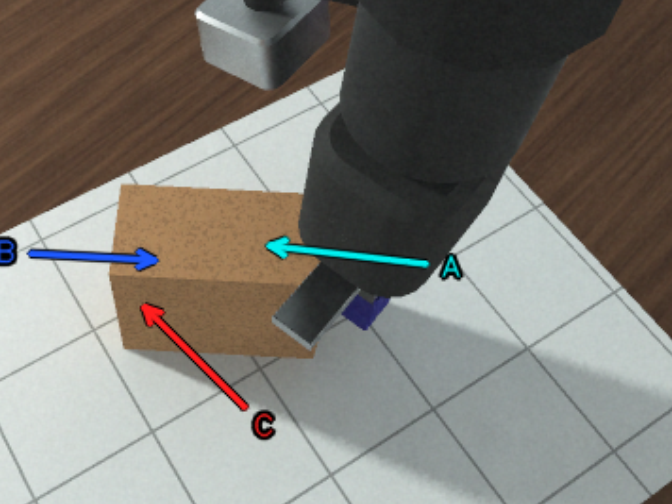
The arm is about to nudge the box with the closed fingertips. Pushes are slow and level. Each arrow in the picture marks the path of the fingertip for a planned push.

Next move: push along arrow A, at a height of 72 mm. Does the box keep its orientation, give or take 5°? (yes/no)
yes
